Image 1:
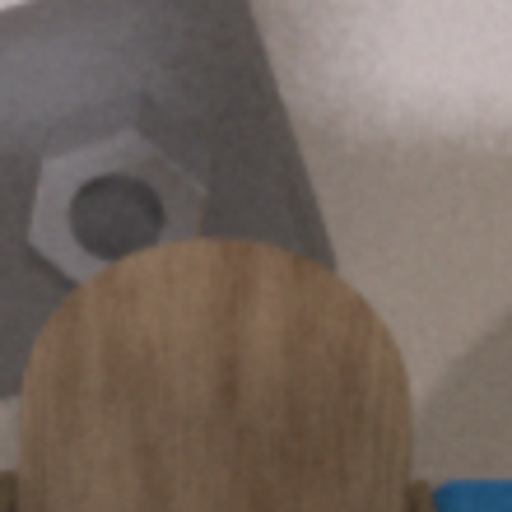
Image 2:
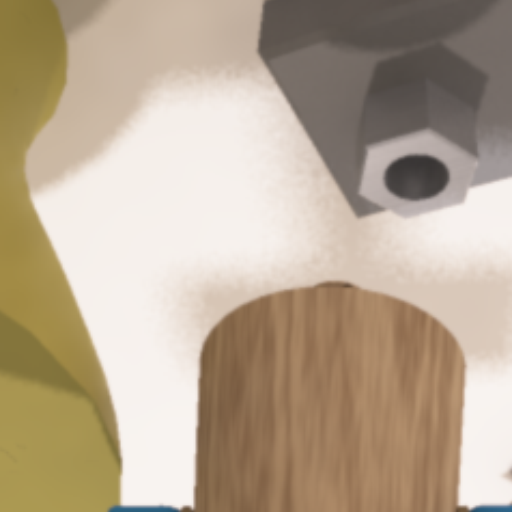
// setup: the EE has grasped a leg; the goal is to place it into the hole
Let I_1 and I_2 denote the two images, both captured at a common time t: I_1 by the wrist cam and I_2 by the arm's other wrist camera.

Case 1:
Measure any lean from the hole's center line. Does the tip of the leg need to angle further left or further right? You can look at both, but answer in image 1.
Further right
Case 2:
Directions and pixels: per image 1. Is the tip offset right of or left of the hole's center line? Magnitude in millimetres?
Right, 10.2 mm
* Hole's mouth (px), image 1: (116, 218)
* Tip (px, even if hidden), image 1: (217, 352)
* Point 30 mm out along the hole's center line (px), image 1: (80, 369)
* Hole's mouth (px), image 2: (416, 177)
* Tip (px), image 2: (336, 301)
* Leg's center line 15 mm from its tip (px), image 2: (330, 408)
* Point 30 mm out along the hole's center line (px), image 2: (426, 365)
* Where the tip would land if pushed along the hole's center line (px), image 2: (338, 168)
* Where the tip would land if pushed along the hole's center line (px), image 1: (229, 244)
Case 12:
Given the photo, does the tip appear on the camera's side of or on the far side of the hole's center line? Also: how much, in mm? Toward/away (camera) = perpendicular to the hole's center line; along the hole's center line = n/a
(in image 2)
Camera's side, 2.0 mm
